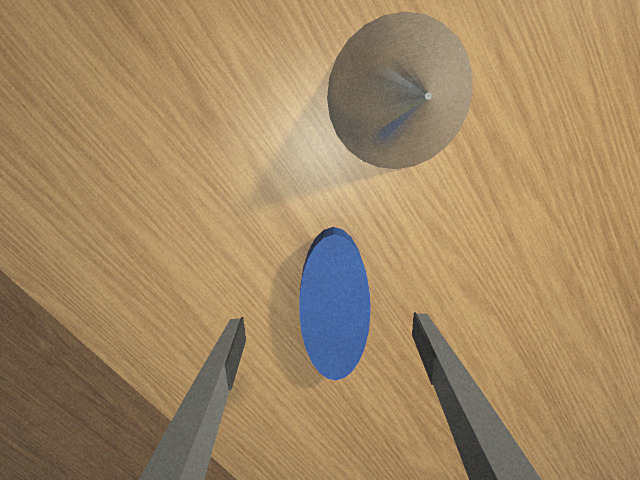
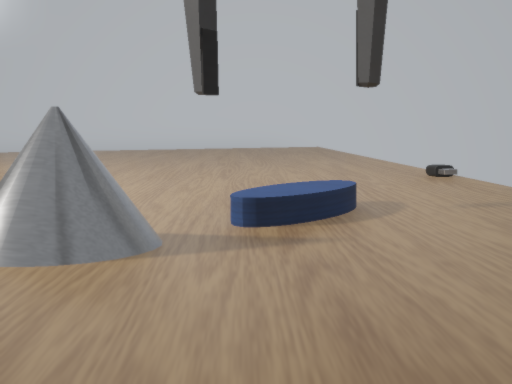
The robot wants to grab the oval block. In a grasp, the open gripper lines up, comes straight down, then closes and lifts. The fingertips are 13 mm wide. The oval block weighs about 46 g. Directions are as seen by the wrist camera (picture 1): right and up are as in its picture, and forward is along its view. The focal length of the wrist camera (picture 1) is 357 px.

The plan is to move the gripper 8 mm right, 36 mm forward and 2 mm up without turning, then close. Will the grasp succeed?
No

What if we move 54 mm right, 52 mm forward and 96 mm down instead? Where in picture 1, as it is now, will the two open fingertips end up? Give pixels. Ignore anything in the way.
(348, 461) and (477, 458)

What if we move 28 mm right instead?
(302, 328) and (470, 323)
